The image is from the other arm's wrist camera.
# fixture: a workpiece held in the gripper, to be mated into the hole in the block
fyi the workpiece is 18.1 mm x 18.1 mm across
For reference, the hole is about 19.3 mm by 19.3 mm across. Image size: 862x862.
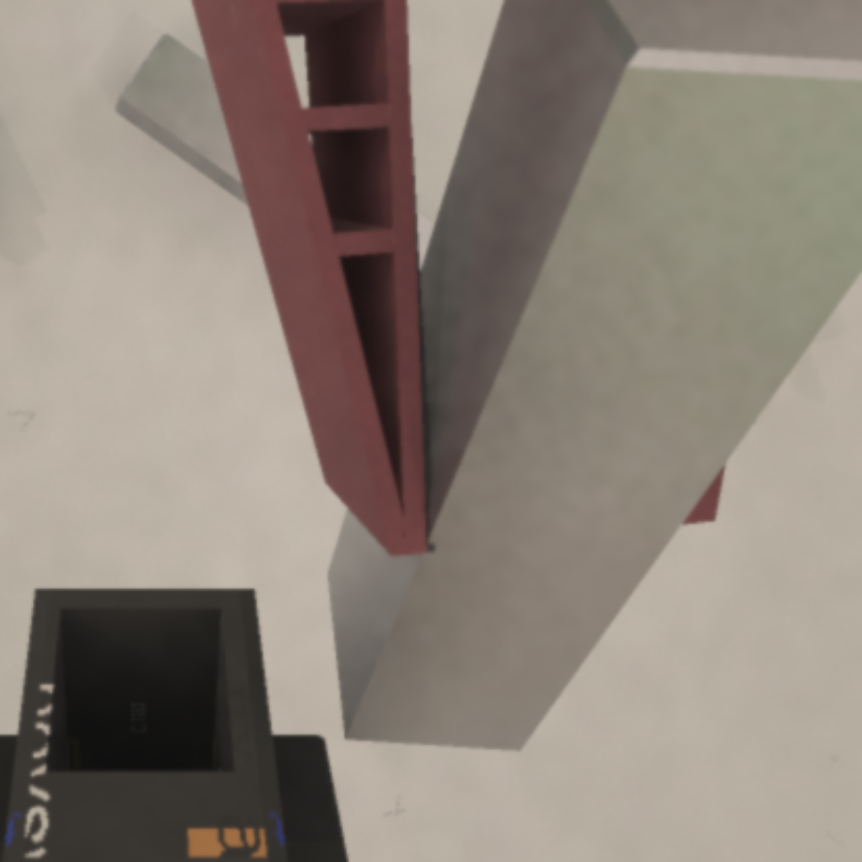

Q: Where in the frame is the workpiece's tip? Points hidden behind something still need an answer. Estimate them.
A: (416, 659)
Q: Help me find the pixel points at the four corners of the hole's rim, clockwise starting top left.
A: (59, 608), (221, 608), (234, 771), (45, 771)
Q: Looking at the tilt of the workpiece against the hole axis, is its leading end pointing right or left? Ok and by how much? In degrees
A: left, 4.6°
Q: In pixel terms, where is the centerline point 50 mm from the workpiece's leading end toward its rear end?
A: (553, 366)
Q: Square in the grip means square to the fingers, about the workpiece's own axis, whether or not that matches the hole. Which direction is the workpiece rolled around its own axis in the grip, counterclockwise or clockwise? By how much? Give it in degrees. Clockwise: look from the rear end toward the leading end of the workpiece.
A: clockwise, 9.8°
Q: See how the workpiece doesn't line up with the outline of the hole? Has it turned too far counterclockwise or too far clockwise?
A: clockwise
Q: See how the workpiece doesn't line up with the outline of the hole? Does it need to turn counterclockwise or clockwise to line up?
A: counterclockwise
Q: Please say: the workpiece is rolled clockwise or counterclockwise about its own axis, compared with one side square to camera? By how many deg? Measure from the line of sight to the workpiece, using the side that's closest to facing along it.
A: counterclockwise, 32.3°
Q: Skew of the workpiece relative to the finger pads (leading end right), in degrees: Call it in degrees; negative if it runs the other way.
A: -1.1
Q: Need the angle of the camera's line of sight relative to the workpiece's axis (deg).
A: 29.1°
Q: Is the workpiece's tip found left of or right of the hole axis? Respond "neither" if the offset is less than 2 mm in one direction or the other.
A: right
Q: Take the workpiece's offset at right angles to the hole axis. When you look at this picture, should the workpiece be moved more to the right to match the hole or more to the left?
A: left
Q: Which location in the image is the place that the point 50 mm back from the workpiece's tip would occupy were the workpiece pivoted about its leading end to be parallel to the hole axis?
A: (490, 284)
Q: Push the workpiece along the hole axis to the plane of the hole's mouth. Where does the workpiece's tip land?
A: (413, 672)
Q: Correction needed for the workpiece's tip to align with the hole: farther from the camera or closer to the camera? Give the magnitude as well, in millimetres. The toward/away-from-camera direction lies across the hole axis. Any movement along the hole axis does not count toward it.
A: closer, 8 mm
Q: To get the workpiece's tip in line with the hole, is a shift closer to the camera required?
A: yes
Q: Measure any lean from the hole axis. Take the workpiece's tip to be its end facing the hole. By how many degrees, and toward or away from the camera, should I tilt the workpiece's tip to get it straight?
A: 10.8 degrees, toward the camera.
